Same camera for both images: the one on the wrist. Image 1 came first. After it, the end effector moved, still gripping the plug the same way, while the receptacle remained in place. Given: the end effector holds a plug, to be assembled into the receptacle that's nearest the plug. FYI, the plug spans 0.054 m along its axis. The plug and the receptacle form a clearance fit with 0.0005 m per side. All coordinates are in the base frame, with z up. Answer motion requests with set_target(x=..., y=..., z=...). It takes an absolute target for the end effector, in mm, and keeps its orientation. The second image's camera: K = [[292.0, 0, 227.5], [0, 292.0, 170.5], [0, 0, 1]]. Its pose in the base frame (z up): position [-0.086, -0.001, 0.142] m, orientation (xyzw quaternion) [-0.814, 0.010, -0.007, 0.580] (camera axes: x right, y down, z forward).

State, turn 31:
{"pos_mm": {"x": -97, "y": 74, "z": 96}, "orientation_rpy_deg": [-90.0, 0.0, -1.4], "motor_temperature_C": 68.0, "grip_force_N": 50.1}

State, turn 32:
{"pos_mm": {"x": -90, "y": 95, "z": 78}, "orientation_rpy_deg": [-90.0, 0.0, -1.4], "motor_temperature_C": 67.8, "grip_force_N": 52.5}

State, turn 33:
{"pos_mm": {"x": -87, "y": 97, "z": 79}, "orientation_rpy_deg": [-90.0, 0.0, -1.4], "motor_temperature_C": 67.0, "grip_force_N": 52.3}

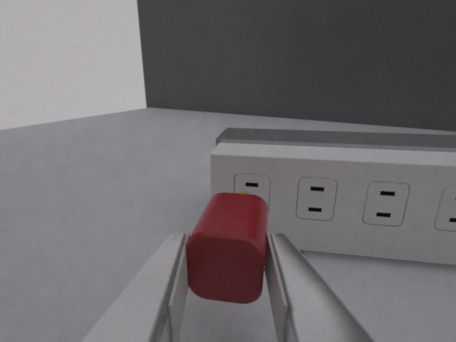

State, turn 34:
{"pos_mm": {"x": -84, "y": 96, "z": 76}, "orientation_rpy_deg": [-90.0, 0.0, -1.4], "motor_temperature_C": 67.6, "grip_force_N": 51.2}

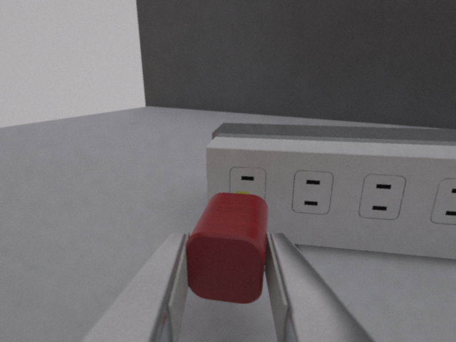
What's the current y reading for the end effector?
96

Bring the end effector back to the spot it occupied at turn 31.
set_target(x=-97, y=74, z=96)
